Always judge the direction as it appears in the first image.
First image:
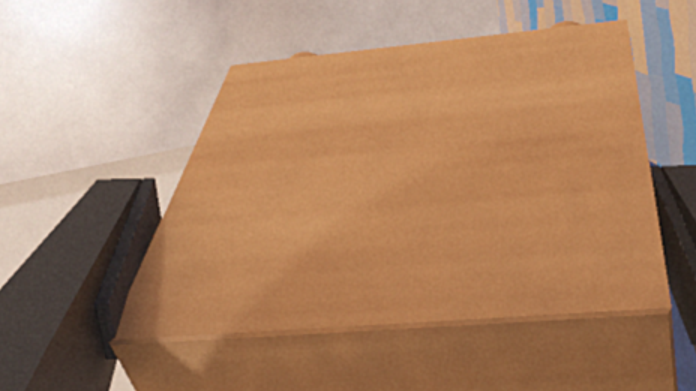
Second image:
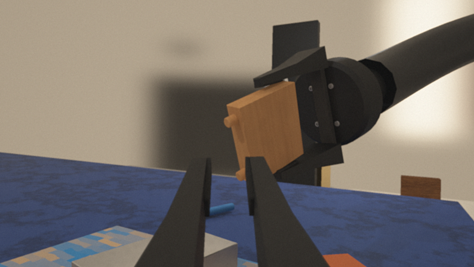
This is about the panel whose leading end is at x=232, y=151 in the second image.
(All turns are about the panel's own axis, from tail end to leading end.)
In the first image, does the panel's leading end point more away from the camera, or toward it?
away

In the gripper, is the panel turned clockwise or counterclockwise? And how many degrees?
counterclockwise, 11 degrees
